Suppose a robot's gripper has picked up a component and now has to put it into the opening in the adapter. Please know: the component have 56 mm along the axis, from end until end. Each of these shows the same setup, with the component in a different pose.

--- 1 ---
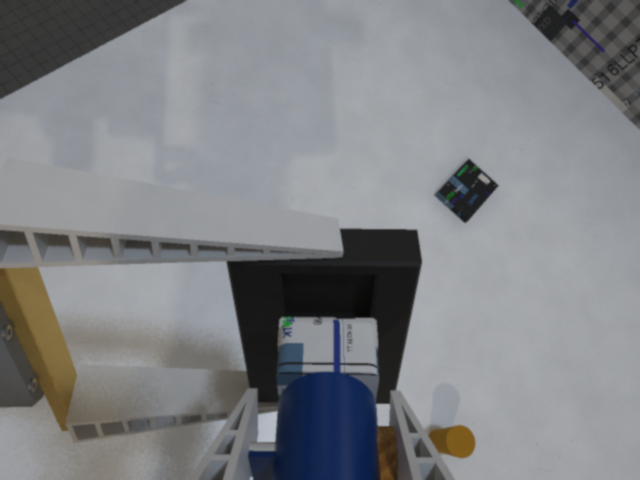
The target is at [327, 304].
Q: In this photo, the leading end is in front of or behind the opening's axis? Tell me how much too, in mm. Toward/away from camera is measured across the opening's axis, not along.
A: 0.0 mm
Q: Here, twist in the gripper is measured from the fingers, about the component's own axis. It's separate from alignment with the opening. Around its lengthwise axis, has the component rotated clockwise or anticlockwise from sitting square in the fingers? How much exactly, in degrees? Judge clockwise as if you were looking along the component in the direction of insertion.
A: 0 degrees
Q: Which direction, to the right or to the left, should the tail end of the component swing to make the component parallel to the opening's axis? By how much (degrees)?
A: 0 degrees
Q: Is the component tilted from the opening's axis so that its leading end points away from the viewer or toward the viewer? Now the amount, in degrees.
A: 0 degrees

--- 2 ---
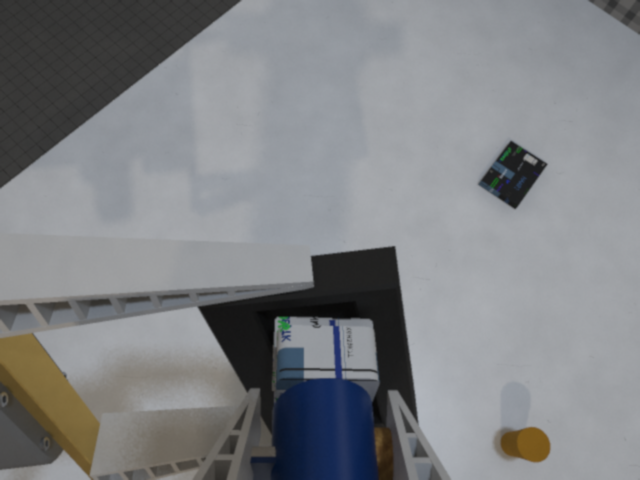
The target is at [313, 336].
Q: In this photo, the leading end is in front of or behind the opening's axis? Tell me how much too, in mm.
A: In front, 0.3 mm
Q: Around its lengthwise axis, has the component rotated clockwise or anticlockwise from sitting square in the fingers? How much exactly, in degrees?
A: Clockwise, 5 degrees
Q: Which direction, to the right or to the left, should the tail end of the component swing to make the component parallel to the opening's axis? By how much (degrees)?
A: Left, 3 degrees
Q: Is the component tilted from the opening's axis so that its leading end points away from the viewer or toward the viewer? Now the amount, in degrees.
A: Toward, 4 degrees

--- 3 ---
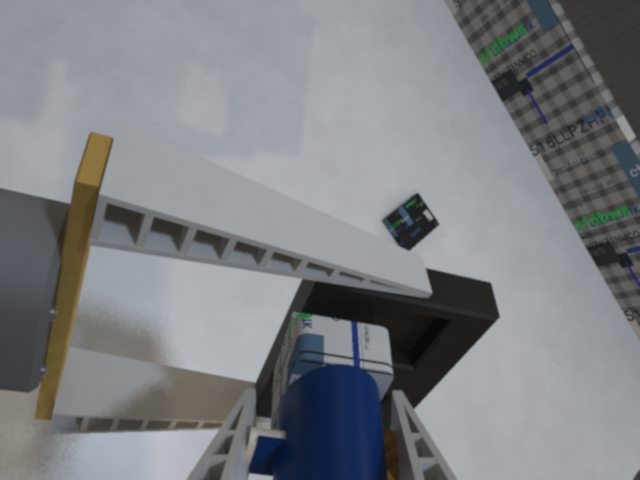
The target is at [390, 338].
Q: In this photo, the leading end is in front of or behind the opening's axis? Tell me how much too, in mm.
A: In front, 5.8 mm
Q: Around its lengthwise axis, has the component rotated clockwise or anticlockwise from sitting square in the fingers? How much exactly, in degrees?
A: Clockwise, 14 degrees
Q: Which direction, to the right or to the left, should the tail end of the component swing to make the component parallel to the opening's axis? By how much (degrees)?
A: Left, 1 degree
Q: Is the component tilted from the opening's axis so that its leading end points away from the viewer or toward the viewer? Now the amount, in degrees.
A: Away, 6 degrees

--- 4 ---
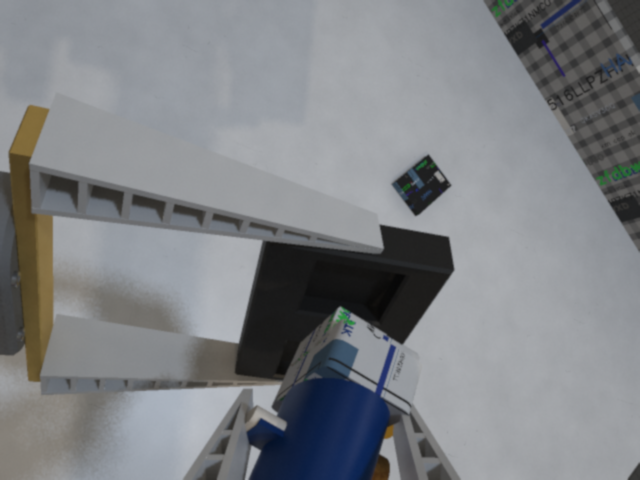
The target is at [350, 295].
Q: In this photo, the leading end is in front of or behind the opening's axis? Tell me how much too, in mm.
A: In front, 1.0 mm
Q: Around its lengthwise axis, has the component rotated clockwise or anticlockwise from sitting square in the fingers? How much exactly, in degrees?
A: Clockwise, 26 degrees
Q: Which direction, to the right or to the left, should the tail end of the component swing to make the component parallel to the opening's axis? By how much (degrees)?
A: Right, 19 degrees
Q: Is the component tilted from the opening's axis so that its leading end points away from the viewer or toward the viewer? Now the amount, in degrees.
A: Away, 3 degrees

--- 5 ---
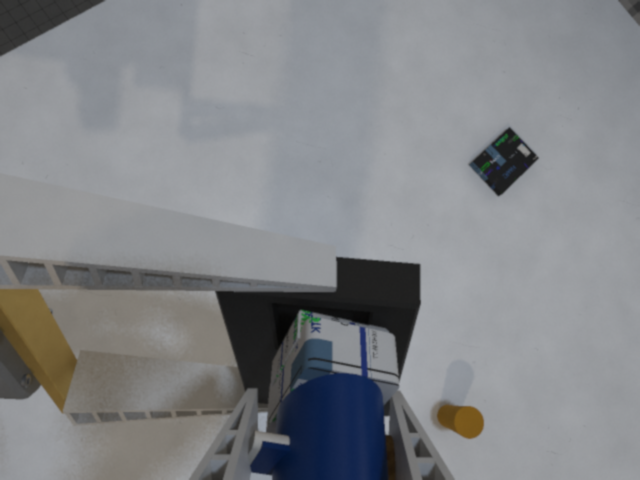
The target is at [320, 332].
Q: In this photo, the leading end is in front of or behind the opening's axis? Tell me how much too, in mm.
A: Behind, 0.2 mm
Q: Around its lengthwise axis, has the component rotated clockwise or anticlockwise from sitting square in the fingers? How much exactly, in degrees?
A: Clockwise, 19 degrees
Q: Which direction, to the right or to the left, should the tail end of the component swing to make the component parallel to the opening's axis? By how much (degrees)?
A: Left, 5 degrees
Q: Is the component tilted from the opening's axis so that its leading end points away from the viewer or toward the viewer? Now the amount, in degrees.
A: Away, 7 degrees

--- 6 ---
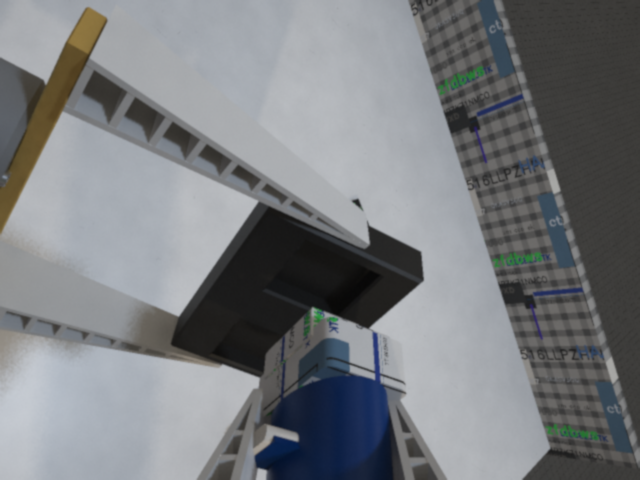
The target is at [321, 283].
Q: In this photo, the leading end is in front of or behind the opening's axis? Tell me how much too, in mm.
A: In front, 2.1 mm
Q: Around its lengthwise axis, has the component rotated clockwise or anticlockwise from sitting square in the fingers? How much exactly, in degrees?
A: Clockwise, 32 degrees
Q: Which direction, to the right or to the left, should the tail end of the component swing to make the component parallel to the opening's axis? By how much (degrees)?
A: Left, 3 degrees
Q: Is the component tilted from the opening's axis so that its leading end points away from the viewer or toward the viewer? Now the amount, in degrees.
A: Toward, 2 degrees

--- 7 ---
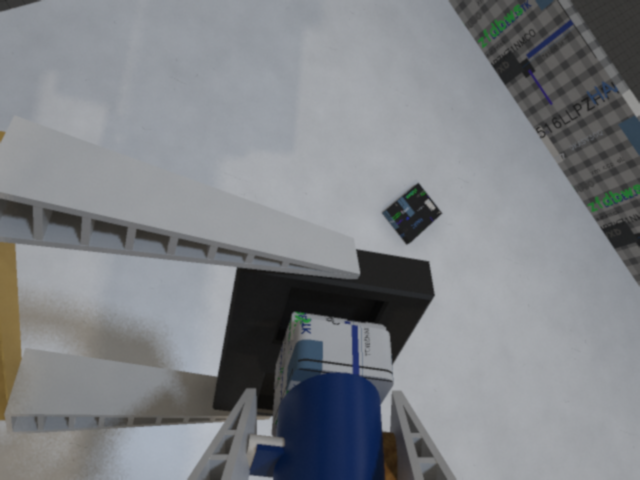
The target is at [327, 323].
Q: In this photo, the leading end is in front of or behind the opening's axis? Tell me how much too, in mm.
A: Behind, 0.4 mm
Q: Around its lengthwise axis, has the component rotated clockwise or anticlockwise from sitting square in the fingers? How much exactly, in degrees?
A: Clockwise, 13 degrees
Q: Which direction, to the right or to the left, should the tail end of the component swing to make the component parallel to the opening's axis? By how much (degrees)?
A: 0 degrees
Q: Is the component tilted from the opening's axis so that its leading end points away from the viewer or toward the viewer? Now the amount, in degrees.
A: 0 degrees
